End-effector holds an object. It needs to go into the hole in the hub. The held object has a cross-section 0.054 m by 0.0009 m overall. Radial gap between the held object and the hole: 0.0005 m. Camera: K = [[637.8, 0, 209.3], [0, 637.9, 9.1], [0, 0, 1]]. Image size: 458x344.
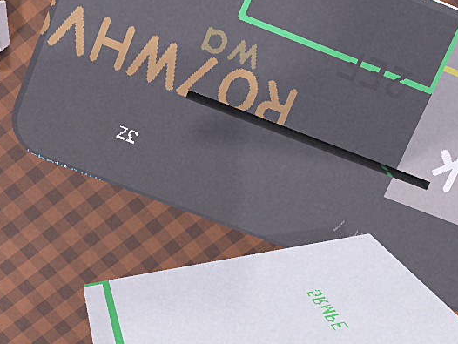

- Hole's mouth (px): [309, 140]
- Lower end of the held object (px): [235, 259]
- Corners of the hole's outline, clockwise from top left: [190, 90], [428, 181], [424, 189], [187, 98]
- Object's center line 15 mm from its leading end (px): [266, 308]
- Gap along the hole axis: 21 mm
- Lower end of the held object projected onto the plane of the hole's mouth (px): [230, 205]
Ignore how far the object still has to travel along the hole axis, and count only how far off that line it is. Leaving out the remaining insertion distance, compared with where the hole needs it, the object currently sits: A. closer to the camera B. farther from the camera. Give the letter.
B
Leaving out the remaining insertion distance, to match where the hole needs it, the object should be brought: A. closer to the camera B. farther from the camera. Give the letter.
A
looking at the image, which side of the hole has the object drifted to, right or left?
left
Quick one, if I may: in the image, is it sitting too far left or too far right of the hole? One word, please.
left
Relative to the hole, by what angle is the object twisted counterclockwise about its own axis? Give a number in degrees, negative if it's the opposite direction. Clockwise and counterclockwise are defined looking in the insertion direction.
23
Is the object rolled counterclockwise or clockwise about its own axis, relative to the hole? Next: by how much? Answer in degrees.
23° counterclockwise
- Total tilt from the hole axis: 16°
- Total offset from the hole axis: 22 mm
